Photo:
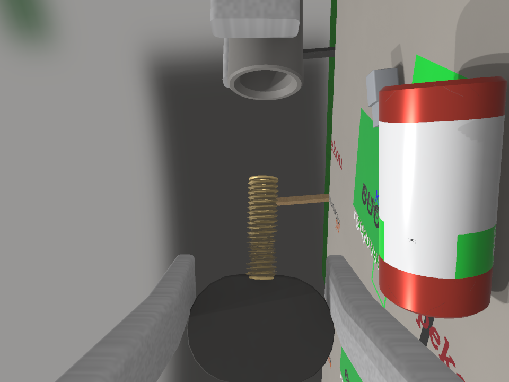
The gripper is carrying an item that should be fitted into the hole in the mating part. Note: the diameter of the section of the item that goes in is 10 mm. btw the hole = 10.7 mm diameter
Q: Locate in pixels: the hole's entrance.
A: (265, 85)

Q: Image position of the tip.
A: (263, 178)

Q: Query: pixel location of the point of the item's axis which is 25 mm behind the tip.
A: (261, 256)

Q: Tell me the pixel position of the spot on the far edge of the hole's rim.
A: (265, 96)

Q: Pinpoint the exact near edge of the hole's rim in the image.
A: (265, 72)

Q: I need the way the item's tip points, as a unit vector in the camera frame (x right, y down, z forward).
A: [0.02, -0.99, 0.16]

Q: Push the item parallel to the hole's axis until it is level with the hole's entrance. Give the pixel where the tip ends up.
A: (263, 147)

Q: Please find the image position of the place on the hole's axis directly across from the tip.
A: (264, 133)

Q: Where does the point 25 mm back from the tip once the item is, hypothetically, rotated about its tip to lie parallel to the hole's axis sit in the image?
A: (262, 256)

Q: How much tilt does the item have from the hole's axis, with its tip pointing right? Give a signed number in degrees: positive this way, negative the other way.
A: +1

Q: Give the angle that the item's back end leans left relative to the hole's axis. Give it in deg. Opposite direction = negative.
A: +1

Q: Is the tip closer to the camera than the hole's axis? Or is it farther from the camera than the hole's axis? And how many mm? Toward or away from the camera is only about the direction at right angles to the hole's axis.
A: 45 mm farther

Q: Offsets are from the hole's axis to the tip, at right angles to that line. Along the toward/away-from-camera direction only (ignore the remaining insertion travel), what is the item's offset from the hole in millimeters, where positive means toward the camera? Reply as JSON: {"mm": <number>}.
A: {"mm": -45}

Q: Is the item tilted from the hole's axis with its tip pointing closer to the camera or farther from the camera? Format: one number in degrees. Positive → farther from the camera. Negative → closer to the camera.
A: 0

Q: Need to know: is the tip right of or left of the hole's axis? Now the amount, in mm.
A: 0 mm
